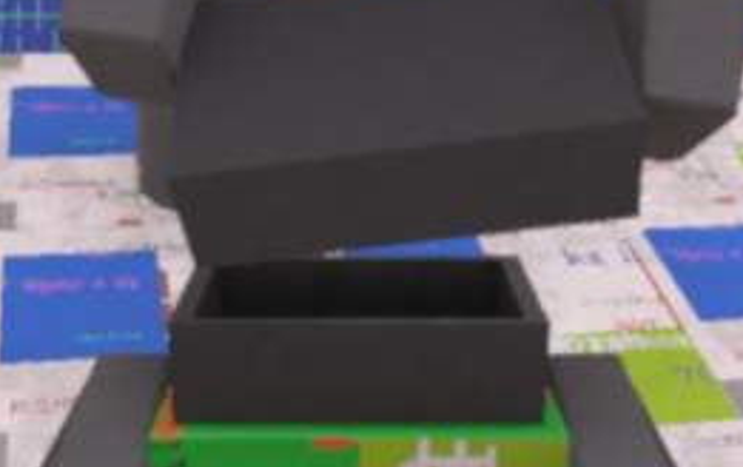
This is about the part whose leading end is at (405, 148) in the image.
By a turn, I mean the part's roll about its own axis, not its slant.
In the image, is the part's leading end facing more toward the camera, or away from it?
Away
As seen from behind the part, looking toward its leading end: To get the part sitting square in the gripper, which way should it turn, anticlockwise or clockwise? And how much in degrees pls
Clockwise, 6°
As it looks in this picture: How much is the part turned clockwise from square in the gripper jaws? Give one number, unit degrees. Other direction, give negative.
-6
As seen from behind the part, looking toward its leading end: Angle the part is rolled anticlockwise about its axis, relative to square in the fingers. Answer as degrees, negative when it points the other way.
6
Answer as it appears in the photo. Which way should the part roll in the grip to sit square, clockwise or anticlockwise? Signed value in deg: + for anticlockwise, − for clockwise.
-6
